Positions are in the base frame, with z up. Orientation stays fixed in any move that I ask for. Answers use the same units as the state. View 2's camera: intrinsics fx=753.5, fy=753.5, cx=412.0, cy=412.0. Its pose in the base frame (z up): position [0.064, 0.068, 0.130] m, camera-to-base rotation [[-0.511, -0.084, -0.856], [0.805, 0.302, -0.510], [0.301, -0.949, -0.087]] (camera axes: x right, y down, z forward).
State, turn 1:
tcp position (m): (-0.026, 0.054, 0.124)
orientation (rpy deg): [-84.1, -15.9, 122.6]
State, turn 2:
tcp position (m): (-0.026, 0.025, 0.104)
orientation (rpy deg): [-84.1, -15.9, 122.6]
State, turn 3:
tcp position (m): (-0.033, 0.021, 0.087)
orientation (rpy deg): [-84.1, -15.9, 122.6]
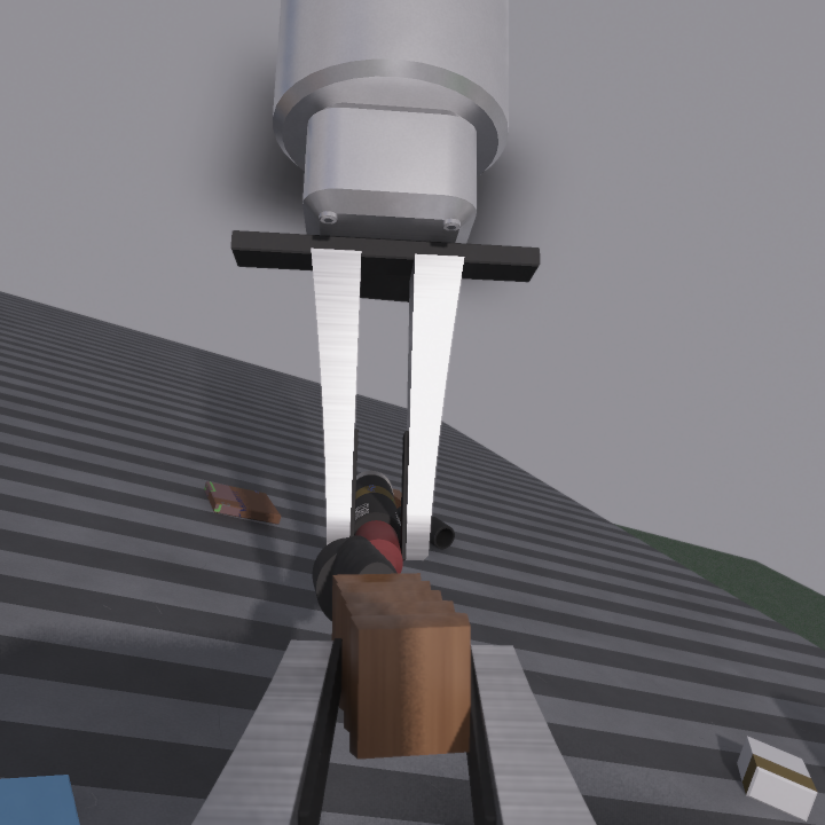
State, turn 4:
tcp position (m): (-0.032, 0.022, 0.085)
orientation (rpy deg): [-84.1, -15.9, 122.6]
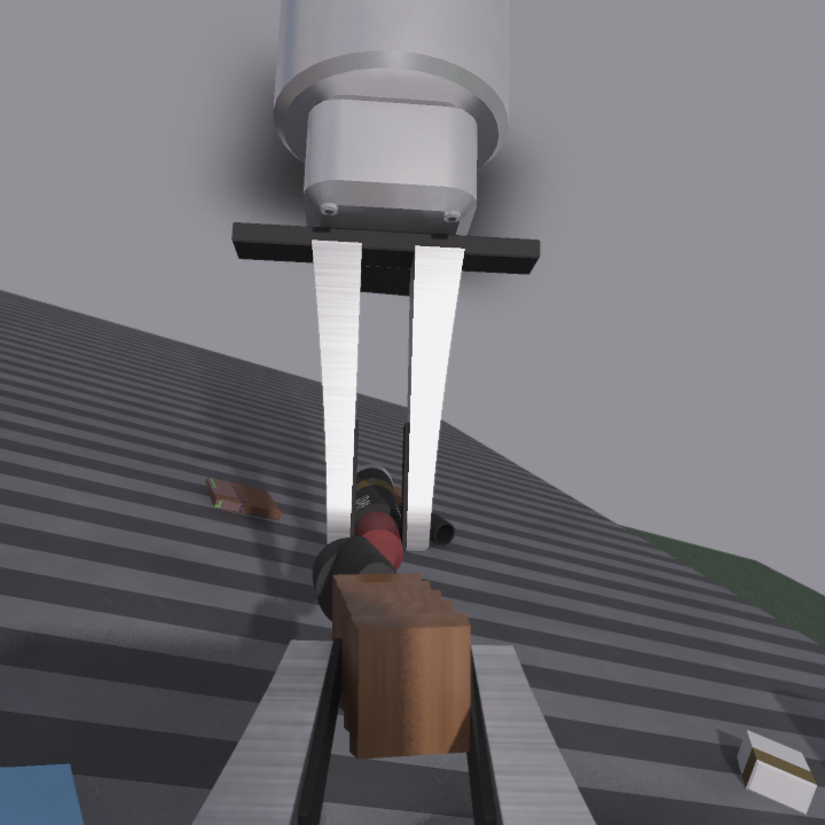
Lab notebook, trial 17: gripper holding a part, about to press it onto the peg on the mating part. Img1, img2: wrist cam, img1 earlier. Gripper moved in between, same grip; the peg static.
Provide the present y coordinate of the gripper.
0.022 m
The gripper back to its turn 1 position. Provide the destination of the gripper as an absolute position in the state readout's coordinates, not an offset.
(-0.026, 0.054, 0.124)
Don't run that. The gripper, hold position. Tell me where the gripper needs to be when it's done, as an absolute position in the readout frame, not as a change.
(-0.032, 0.022, 0.085)
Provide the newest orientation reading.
[-84.1, -15.9, 122.6]
